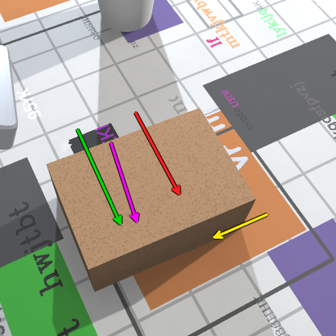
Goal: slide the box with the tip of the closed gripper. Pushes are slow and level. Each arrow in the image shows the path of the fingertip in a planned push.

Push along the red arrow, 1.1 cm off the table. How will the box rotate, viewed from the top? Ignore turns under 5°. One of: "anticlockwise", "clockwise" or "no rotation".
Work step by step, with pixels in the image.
The push goes from (135, 113) to (178, 193).
In the image, it goes mostly down.
The center of mass is at (148, 197). Projected to the push's height, it's at (147, 207).
The push's line passes right of the center of mass.
Pushing down, right of the center of mass, turns it clockwise.
Answer: clockwise
